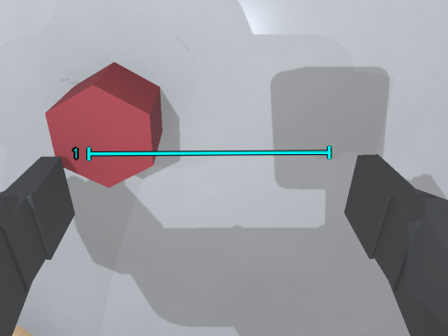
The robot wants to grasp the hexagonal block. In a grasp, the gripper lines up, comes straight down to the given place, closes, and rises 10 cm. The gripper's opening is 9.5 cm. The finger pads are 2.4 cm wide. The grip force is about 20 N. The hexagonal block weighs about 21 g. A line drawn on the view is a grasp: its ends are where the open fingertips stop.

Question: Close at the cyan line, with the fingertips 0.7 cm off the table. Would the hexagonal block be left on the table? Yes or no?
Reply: Yes
